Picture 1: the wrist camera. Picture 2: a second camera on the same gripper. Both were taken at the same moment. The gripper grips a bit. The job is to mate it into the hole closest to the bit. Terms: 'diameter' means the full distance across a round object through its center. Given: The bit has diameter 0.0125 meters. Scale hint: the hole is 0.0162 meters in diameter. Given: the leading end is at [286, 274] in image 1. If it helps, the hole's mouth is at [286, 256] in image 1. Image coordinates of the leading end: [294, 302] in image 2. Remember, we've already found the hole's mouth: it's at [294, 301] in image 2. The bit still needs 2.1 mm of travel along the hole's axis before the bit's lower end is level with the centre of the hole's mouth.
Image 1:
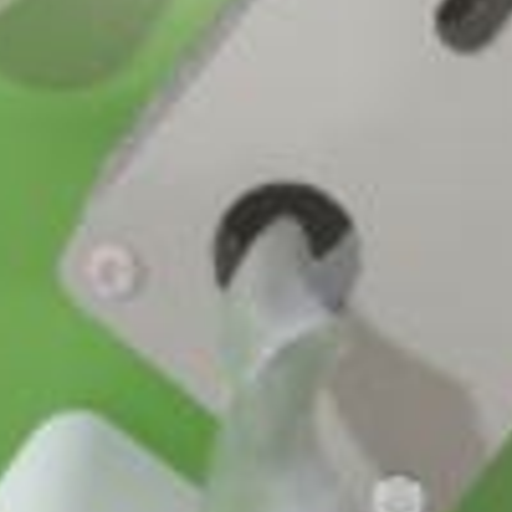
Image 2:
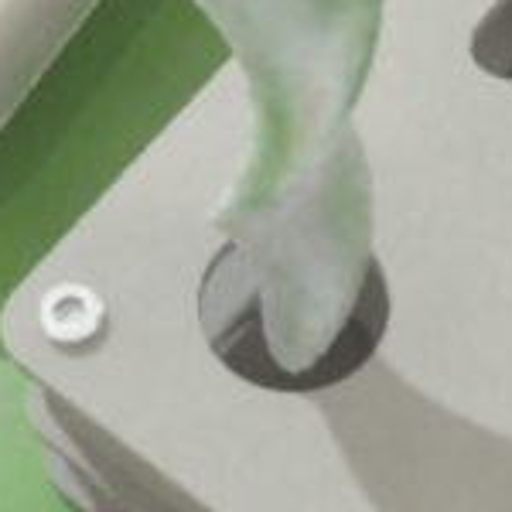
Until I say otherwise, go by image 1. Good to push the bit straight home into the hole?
Yes. It's lined up and straight, so slide it straight in.
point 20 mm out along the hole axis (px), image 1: [285, 337]
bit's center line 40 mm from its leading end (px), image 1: [284, 473]
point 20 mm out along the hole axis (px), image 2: [290, 187]
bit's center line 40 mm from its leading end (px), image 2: [287, 42]
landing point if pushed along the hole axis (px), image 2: [294, 313]
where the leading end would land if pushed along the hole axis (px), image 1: [286, 267]
